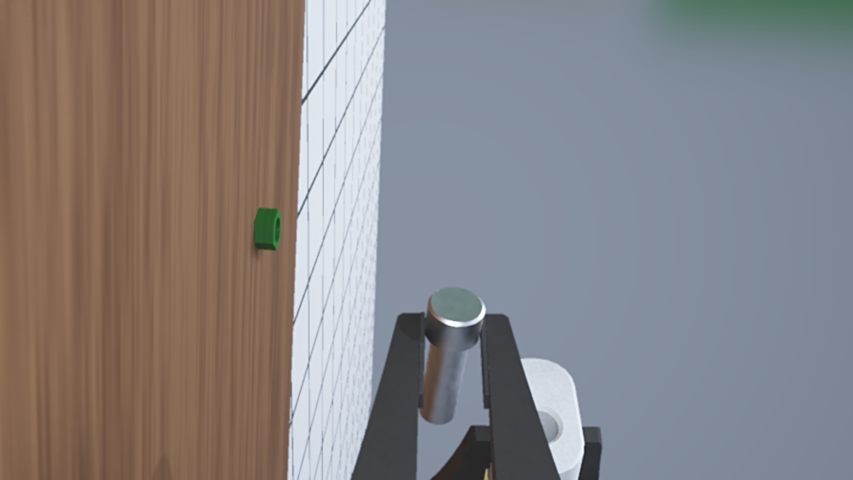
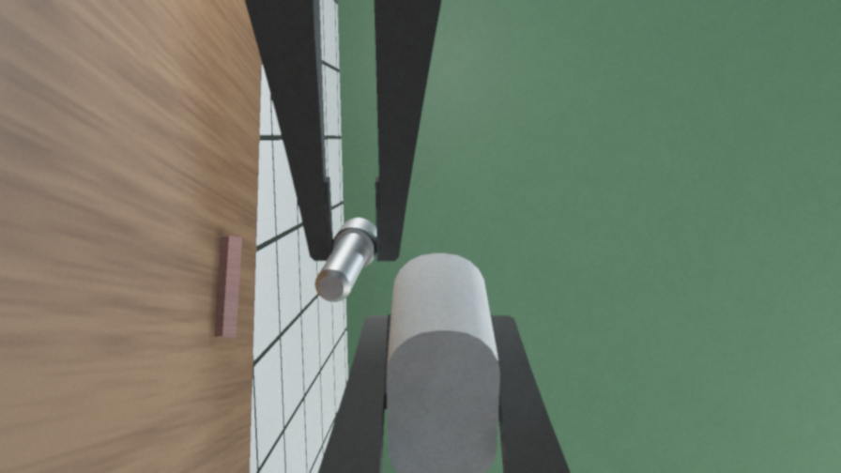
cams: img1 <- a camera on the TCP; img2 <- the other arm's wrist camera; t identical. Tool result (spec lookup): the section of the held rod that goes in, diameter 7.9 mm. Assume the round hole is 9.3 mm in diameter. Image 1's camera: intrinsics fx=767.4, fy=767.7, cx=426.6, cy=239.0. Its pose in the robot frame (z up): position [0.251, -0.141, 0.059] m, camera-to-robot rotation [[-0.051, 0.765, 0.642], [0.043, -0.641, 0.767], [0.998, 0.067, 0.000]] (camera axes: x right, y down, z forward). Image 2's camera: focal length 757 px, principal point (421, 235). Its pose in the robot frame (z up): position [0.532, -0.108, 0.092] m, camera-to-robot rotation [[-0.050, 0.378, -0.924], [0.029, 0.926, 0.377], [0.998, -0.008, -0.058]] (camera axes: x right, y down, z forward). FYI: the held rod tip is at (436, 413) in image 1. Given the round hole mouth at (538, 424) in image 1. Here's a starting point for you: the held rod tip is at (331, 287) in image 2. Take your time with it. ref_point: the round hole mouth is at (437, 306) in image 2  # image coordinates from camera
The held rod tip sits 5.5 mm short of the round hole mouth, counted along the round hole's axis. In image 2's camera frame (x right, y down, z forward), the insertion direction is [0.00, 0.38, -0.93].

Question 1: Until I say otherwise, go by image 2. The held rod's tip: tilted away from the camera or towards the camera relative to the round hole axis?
towards

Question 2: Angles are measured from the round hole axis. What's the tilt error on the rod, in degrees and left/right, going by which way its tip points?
7° left

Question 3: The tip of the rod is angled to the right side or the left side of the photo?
It is angled to the left side.
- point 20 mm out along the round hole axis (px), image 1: (547, 365)
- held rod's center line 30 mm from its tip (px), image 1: (455, 312)
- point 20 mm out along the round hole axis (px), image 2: (436, 266)
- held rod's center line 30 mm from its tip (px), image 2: (358, 240)
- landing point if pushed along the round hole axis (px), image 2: (328, 299)
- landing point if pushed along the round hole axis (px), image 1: (436, 429)

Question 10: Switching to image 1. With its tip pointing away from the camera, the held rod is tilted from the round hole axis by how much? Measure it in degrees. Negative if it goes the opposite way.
-4

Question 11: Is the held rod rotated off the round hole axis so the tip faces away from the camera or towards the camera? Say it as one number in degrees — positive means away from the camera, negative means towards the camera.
-4

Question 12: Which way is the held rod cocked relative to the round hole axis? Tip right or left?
left

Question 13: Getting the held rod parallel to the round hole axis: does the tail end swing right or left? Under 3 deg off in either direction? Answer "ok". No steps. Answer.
left
